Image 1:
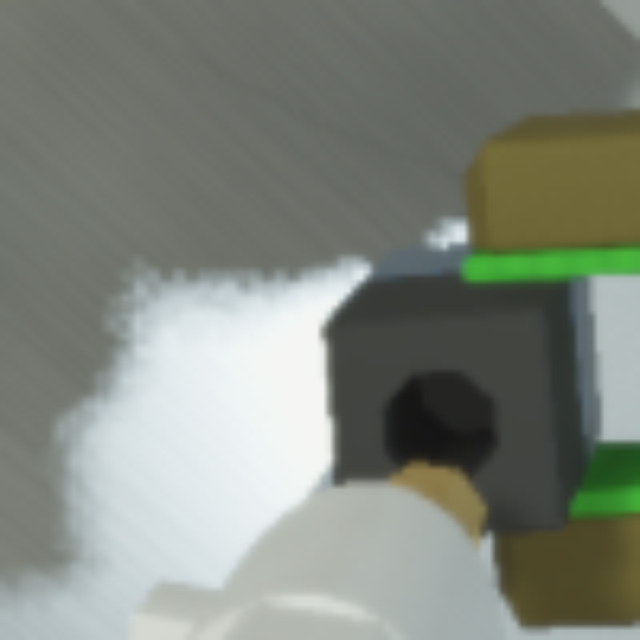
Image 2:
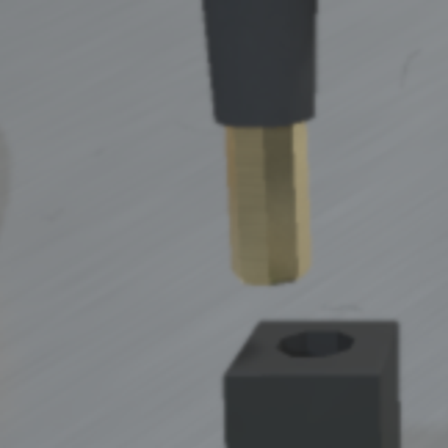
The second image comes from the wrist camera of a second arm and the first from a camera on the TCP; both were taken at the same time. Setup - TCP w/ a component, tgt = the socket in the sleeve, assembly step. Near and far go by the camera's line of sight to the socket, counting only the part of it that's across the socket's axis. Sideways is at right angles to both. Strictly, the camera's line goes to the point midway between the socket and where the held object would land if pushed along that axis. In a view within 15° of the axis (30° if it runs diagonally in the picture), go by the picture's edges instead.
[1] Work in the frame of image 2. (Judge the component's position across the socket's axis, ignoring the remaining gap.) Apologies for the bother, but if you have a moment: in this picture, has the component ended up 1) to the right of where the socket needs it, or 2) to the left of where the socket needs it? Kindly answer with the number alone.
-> 2
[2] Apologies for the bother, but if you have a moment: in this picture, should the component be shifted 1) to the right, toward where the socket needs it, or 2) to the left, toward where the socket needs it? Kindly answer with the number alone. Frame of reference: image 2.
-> 1
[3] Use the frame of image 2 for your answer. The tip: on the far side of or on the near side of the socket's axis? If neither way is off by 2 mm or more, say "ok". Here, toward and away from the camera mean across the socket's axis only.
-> ok
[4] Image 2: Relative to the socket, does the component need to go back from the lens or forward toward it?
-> Forward toward the lens, 1 mm.
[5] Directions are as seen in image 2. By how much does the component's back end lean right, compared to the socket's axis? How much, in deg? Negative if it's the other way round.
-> -1
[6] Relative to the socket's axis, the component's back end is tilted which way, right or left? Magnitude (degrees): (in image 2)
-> left, 1°
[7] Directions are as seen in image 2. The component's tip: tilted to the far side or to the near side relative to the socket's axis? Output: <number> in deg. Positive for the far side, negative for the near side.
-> +1
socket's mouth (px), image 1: [440, 428]
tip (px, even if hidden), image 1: [428, 518]
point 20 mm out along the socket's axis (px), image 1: [391, 505]
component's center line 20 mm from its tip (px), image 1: [382, 612]
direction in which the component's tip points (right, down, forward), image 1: [0.00, -0.03, 1.00]
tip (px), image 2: [271, 275]
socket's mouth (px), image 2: [315, 343]
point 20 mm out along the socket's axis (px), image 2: [311, 142]
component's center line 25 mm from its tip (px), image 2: [261, 20]
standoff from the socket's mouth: 7 mm
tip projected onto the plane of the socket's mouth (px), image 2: [273, 343]
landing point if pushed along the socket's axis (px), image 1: [444, 491]
